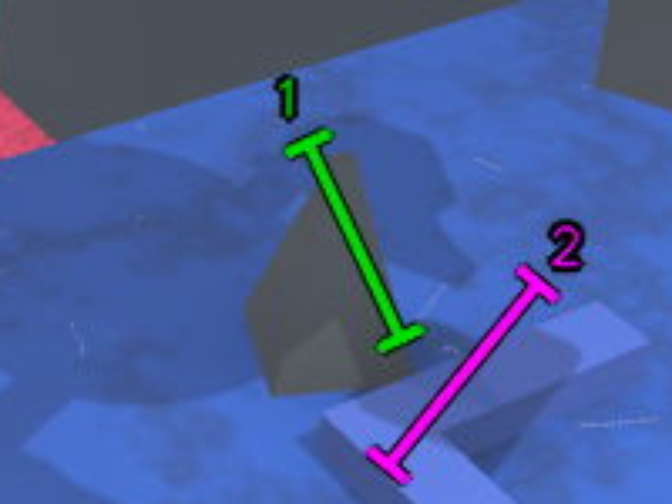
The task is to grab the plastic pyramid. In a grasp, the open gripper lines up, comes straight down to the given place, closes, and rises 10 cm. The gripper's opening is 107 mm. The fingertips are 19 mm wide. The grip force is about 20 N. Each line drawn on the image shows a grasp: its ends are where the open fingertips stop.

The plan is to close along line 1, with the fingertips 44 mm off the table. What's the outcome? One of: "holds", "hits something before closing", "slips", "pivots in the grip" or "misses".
holds
